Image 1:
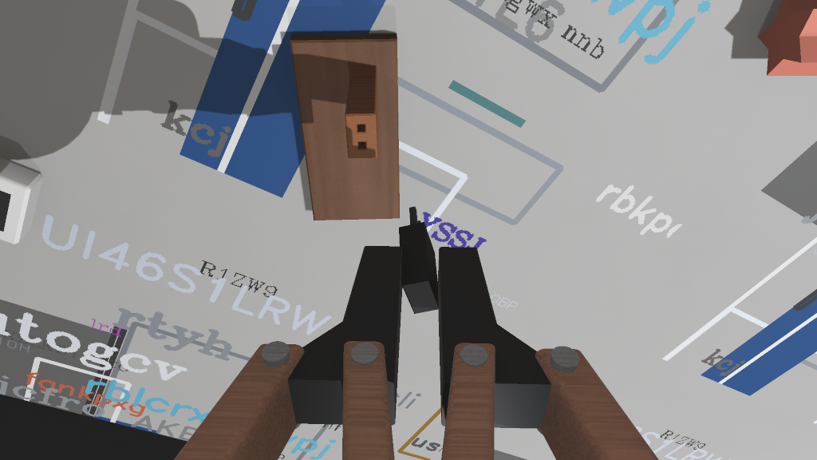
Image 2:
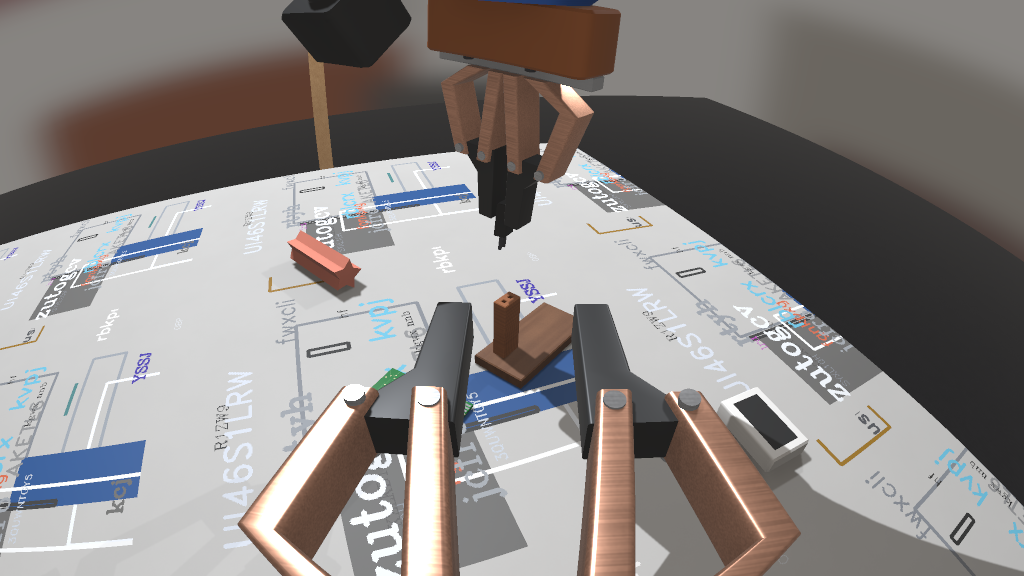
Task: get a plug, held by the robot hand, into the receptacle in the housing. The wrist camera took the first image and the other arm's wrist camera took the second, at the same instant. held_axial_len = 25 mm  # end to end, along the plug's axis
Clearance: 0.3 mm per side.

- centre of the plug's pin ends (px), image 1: (415, 216)
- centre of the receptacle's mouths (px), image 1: (361, 137)
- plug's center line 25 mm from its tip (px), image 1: (421, 296)
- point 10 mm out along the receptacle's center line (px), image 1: (360, 156)
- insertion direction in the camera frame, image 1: [-0.04, -0.61, 0.79]
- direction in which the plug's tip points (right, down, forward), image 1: [-0.04, -0.72, 0.70]
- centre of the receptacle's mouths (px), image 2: (507, 298)
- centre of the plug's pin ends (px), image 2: (501, 247)
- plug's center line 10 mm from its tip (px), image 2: (503, 230)
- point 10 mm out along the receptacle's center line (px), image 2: (507, 282)
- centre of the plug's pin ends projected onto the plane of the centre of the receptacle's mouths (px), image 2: (500, 280)
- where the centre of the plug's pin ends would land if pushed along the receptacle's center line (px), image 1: (412, 173)

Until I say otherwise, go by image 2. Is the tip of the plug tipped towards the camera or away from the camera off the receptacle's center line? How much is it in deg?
towards, 7.0°

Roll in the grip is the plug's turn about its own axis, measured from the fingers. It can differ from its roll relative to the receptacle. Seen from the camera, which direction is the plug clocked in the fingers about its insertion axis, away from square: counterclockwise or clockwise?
counterclockwise

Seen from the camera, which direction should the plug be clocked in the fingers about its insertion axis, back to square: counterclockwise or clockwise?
clockwise

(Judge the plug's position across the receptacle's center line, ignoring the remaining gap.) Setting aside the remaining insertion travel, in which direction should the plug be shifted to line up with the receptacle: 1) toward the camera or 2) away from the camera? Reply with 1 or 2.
1

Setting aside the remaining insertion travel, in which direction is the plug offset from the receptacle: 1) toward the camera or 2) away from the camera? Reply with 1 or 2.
2

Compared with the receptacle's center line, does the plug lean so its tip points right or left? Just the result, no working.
left

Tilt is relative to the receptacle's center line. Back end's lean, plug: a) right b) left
a

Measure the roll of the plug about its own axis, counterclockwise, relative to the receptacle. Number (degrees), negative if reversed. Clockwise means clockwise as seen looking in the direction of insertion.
14.9

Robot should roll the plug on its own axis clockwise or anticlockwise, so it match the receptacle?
clockwise

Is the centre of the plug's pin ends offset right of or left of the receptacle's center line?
left

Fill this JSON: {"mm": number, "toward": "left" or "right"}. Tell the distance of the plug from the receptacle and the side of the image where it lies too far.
{"mm": 4, "toward": "left"}
